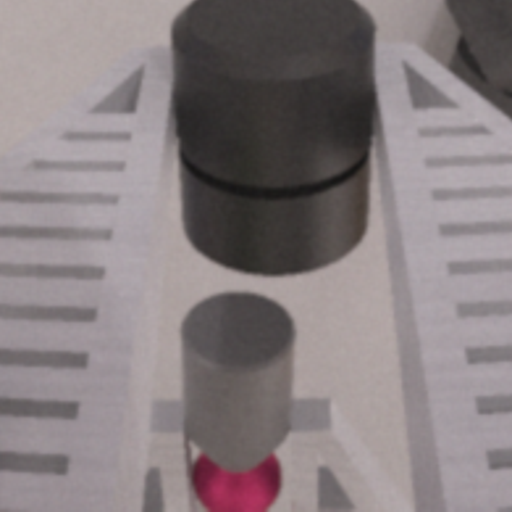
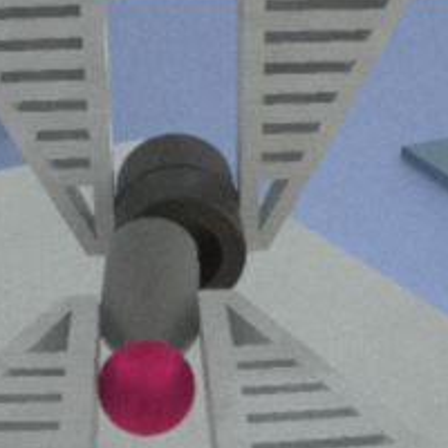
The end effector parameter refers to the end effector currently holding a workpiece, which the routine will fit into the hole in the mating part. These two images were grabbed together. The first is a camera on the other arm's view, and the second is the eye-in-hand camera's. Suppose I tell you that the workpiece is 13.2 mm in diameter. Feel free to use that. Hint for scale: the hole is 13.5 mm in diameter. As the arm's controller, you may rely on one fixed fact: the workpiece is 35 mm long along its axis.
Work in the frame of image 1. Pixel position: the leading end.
[238, 327]
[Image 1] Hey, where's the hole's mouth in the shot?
[275, 218]
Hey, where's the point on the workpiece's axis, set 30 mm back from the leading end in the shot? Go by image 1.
[237, 481]
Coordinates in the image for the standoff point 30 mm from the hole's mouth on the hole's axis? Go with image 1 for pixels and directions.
[277, 398]
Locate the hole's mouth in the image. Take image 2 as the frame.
[179, 257]
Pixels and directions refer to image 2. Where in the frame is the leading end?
[151, 255]
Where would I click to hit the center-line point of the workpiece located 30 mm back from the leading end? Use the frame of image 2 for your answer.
[146, 392]
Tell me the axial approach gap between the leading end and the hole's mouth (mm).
10.6 mm
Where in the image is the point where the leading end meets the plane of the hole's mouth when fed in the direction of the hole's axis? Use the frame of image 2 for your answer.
[150, 220]
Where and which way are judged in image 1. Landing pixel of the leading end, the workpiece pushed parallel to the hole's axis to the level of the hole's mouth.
[235, 257]
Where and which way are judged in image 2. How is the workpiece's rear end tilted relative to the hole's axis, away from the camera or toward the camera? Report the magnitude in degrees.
Away, 3°
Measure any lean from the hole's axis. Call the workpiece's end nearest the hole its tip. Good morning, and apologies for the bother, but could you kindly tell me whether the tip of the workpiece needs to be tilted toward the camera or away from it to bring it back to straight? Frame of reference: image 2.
Away
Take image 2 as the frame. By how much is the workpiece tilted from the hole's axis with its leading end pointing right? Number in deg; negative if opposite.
2
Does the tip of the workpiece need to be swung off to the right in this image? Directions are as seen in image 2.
No.
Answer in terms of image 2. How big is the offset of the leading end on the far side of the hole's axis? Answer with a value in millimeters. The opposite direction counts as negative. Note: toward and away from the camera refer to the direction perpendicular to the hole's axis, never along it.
-6.9
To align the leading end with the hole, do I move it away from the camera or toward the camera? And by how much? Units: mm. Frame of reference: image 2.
Away, 6.9 mm
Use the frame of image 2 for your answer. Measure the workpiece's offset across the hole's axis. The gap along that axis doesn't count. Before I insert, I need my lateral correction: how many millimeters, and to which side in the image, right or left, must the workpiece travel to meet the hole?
4.2 mm, right
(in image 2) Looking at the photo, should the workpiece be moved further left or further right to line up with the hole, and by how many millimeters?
Further right, 4.2 mm
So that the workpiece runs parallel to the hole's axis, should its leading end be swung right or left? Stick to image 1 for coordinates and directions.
Left
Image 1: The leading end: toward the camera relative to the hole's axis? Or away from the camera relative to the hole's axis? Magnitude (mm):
Toward, 6.7 mm
